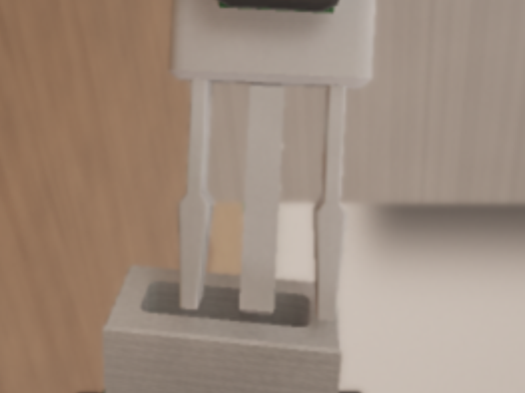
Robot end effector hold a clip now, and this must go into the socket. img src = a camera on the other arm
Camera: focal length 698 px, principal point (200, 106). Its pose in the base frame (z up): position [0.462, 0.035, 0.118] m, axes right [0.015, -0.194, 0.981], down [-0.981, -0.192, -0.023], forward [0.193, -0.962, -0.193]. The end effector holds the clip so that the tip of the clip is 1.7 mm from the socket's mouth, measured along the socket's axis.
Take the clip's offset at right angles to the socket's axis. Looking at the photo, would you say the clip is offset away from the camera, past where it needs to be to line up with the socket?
No
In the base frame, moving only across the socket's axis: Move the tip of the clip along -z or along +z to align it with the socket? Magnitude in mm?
-z, 4 mm
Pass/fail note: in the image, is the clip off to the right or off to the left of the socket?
Off to the right
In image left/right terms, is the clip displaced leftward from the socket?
No
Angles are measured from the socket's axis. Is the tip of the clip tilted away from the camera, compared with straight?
No
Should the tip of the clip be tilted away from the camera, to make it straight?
Yes
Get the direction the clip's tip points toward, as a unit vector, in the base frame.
[-0.98, -0.18, -0.07]
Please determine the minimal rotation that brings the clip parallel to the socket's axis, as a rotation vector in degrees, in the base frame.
[-1, -2, 19]
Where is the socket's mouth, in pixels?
(226, 303)
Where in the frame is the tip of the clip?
(257, 307)
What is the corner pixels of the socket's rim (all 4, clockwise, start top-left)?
(149, 280), (310, 294), (310, 328), (138, 311)
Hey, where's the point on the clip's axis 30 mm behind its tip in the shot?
(268, 71)
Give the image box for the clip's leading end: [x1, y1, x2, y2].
[179, 294, 335, 321]
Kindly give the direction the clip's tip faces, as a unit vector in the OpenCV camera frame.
[-0.05, 1.00, -0.01]
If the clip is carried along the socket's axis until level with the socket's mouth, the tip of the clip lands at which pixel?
(256, 318)
